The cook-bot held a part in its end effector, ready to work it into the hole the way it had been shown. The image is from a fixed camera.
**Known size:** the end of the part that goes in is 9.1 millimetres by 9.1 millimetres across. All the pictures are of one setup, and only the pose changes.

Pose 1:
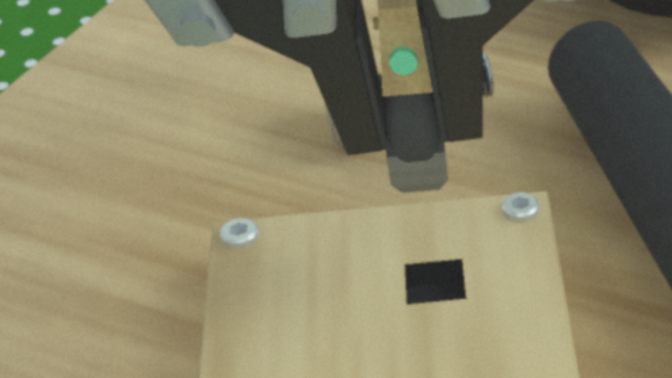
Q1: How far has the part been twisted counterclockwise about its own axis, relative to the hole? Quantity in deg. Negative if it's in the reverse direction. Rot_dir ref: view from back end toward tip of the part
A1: 0
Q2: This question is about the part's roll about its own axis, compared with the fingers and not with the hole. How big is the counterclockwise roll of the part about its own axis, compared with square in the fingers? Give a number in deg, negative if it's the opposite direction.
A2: 0
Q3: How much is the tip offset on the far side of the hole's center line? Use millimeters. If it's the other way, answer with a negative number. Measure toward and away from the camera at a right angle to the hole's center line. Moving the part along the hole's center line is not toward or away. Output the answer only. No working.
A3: 0
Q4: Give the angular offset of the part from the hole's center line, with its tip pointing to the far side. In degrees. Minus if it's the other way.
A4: 0

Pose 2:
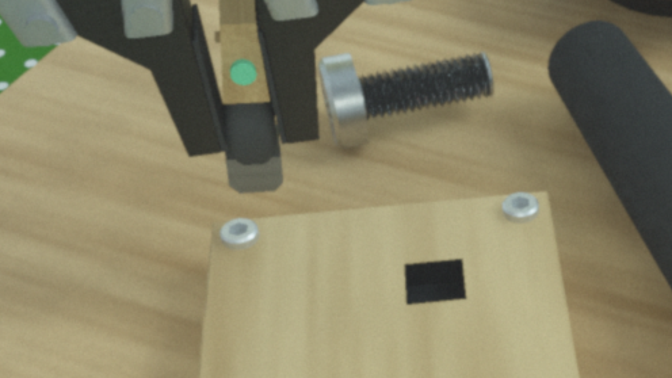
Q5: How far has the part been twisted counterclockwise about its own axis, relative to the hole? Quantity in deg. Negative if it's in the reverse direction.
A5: 5
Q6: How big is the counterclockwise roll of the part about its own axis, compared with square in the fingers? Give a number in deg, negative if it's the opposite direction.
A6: 0
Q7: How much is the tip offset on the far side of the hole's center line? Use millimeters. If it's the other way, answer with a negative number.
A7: 20

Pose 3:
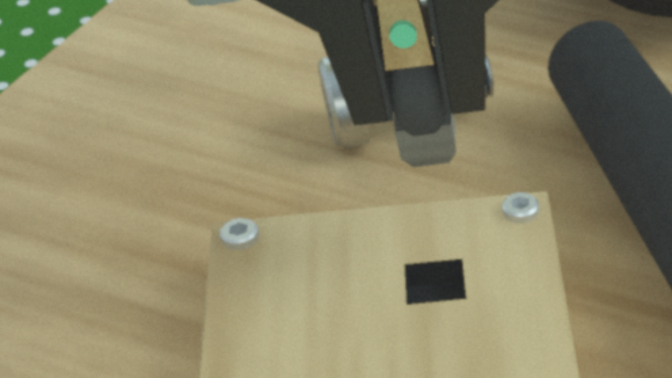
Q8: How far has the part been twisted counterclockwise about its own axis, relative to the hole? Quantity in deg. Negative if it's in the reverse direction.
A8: -1
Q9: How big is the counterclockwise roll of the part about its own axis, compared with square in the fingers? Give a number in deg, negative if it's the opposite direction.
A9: 0
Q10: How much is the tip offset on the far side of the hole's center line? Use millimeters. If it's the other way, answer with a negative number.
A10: 7
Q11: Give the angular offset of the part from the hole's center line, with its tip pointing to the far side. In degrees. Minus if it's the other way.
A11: -2

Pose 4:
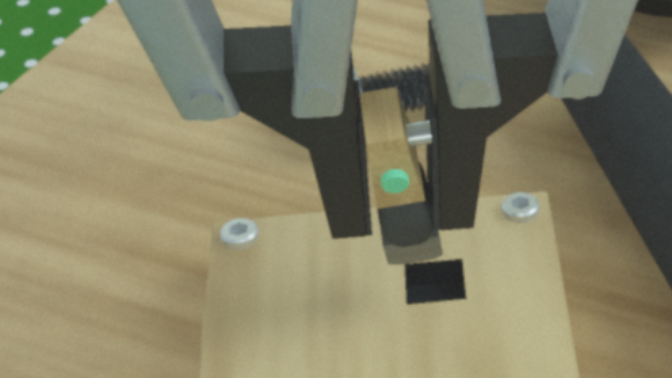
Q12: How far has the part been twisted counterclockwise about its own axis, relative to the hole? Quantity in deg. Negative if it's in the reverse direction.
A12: 3
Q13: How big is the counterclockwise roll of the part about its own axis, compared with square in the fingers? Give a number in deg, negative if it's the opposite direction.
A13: 1
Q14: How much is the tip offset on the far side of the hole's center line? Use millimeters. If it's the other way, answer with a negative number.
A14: -3
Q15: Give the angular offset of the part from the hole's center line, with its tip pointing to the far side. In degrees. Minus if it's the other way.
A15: 14

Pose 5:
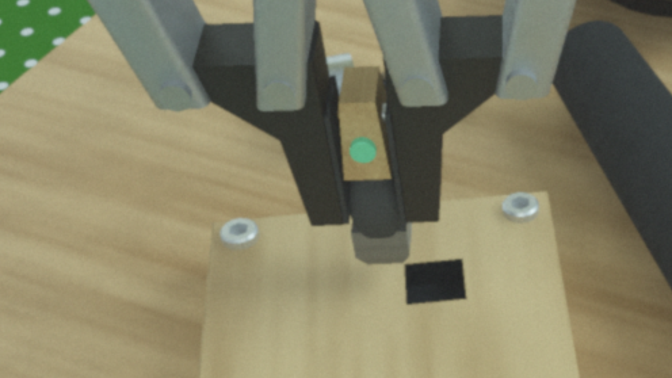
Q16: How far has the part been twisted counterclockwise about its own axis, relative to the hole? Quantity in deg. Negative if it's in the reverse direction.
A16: -5
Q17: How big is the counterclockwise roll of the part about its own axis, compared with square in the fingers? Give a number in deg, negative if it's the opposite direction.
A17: 0
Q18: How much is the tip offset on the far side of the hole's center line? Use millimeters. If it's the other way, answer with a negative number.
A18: 2
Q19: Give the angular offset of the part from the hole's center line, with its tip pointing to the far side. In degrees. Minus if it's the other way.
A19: 0

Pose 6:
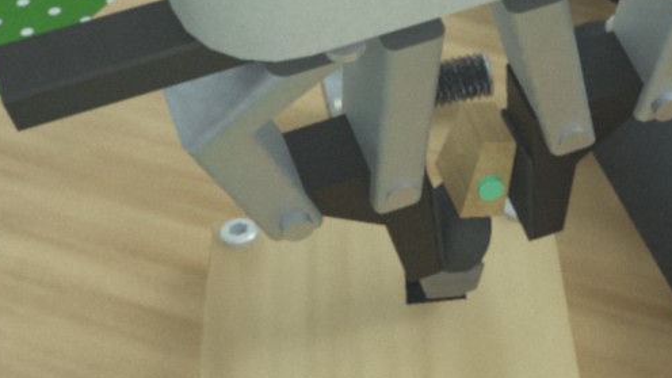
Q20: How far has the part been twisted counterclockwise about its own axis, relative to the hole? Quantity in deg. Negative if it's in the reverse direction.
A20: 16
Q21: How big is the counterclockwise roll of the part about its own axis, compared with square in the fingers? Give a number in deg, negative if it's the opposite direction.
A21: -1
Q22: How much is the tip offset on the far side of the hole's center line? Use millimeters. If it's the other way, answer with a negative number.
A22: -6

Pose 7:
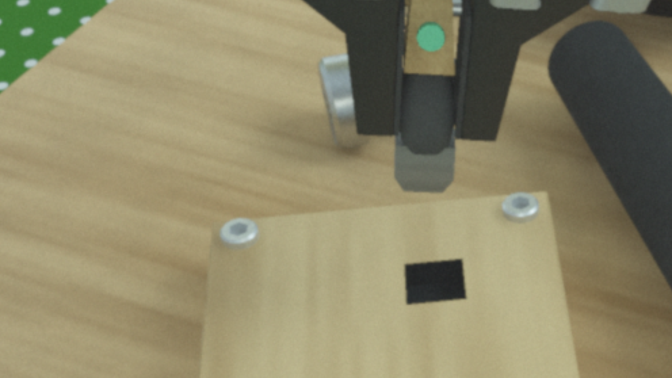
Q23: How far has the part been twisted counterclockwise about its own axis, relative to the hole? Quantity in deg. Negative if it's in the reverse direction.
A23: -1
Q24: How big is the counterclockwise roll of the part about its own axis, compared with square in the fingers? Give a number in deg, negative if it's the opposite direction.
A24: -1
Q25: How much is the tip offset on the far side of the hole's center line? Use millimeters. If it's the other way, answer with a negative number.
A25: -4
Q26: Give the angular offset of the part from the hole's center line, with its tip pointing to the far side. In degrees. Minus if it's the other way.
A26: -11

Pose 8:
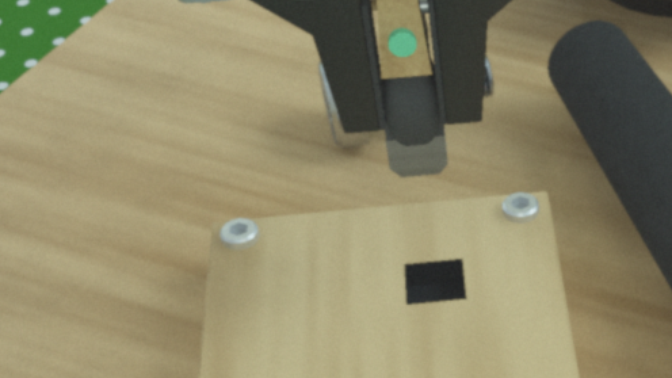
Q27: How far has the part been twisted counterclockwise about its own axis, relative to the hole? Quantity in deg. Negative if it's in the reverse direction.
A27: 0
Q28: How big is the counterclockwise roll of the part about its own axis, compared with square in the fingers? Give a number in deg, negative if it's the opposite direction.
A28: 0
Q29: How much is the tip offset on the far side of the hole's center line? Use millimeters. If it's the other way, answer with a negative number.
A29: 0
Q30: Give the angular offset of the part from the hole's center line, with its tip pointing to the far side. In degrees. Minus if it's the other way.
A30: 0
